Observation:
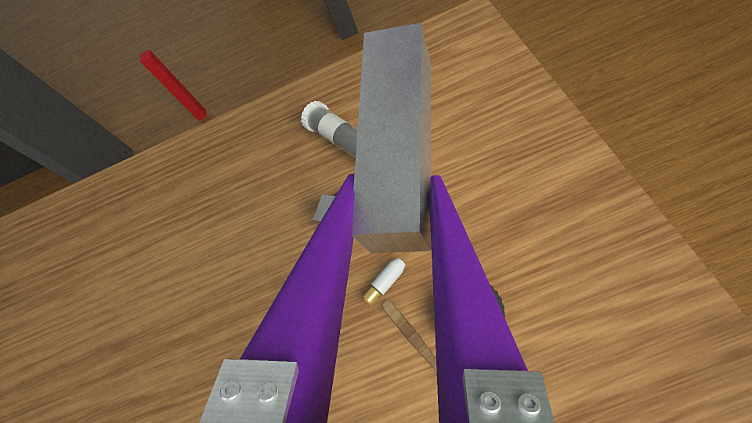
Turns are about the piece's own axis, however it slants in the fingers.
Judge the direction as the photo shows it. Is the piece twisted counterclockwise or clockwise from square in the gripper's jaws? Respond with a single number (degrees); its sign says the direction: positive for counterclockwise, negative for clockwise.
13
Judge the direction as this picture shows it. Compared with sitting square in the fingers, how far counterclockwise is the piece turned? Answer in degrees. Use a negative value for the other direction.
13
